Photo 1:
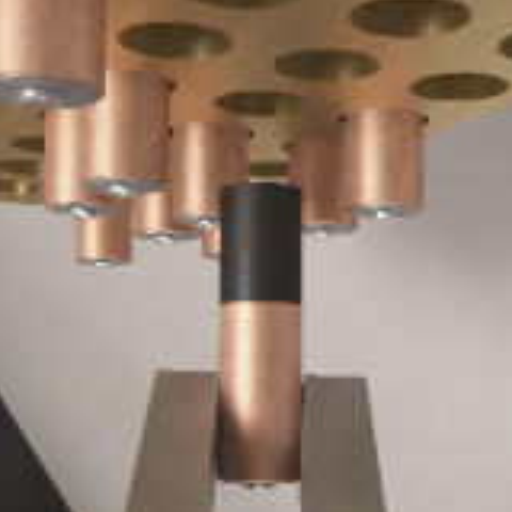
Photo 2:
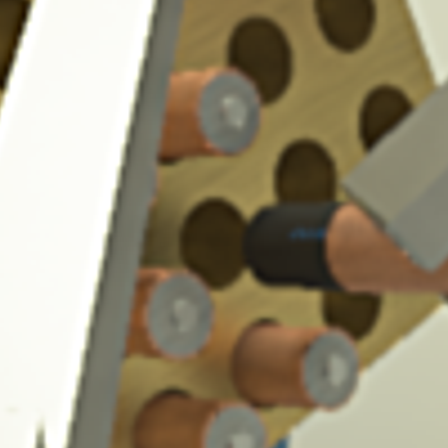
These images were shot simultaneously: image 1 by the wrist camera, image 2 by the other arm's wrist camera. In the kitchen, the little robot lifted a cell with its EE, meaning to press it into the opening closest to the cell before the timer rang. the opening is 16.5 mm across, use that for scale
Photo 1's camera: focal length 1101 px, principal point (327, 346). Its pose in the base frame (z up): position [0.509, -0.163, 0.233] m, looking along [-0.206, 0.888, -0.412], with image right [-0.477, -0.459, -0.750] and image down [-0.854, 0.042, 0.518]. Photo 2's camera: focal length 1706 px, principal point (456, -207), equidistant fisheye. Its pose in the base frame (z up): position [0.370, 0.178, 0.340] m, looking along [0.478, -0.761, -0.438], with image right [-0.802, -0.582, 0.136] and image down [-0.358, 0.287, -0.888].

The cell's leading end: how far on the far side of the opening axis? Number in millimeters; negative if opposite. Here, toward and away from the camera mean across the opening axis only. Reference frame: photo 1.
+0.3
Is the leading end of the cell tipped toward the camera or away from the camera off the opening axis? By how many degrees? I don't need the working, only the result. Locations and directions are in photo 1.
0.0 degrees
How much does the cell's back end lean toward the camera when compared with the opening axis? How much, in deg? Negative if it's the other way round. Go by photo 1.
0.0
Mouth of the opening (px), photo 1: (262, 103)
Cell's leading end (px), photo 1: (261, 188)
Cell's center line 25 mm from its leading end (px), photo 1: (260, 334)
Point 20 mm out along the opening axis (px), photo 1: (261, 219)
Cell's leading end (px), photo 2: (272, 246)
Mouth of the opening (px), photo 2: (216, 244)
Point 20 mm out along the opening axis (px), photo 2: (295, 245)
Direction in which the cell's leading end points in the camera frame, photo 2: [-0.75, 0.18, 0.64]
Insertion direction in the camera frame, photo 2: [-0.75, 0.18, 0.64]
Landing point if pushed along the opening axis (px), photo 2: (215, 245)
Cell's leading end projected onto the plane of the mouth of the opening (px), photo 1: (262, 104)
